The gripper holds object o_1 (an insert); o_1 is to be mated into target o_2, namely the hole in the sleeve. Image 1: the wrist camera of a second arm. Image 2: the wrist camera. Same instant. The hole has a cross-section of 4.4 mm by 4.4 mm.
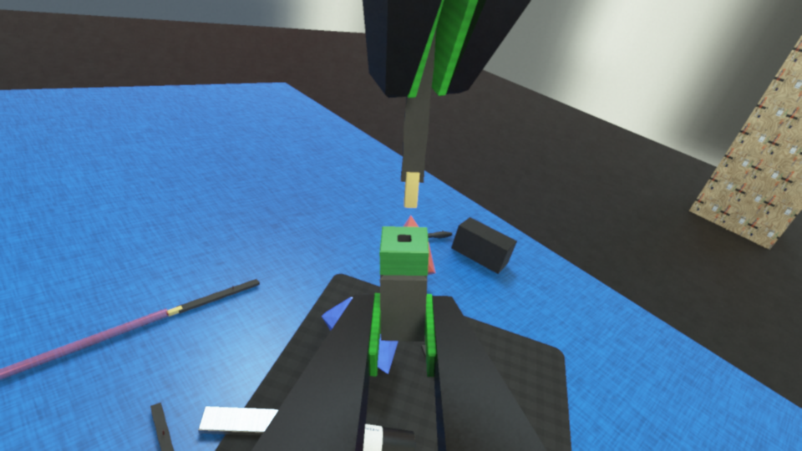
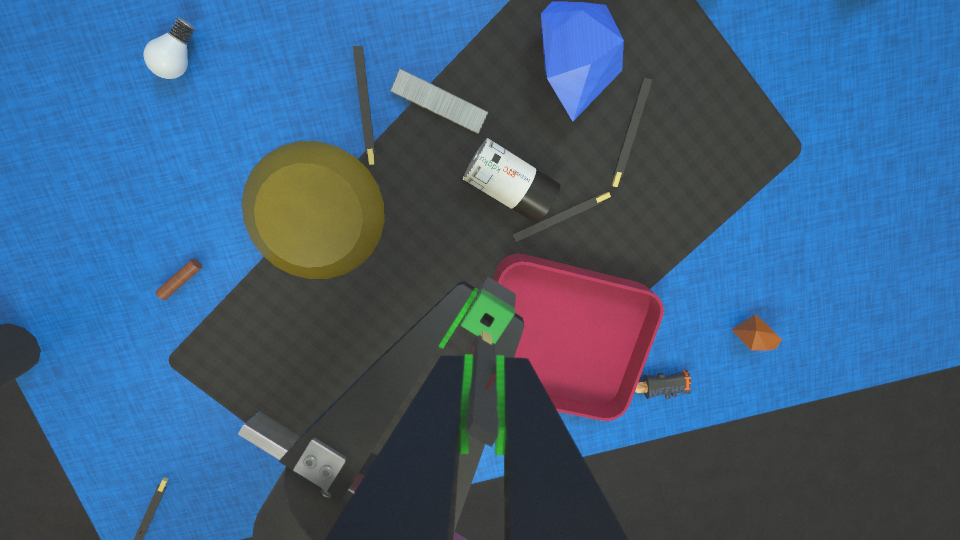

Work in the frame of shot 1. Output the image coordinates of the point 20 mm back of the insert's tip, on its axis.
[415, 139]

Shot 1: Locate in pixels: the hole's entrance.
[404, 238]

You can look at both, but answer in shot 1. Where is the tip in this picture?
[410, 205]

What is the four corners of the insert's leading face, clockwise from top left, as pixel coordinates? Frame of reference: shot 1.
[403, 202], [416, 202], [417, 208], [404, 207]

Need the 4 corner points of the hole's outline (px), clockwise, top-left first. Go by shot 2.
[485, 312], [495, 318], [489, 327], [479, 321]

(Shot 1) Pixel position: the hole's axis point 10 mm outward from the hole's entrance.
[404, 210]

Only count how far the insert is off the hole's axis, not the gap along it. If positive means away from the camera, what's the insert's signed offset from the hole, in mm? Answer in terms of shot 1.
-2 mm

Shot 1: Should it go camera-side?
No.

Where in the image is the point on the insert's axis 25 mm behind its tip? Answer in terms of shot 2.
[484, 358]

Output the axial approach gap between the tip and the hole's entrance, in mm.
13 mm

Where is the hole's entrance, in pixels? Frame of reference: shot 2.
[487, 320]

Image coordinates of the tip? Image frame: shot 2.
[485, 337]

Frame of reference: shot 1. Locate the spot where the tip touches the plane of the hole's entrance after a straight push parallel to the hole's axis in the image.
[409, 242]

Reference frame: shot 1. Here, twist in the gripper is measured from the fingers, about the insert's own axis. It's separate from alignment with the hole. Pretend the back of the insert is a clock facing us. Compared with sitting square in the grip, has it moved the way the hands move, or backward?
It has moved the way the hands move, 28°.

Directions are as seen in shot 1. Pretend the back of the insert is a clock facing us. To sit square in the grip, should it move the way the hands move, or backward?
It should move backward, 28°.

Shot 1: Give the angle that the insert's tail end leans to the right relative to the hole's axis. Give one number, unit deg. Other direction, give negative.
2

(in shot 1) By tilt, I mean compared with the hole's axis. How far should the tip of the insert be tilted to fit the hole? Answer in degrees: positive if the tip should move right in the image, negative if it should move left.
+2°

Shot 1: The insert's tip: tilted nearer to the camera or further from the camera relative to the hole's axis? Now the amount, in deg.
nearer, 3°

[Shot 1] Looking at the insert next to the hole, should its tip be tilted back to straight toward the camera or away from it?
Its tip should be tilted back away from the camera.

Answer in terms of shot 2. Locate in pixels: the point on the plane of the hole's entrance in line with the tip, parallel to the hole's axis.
[487, 327]
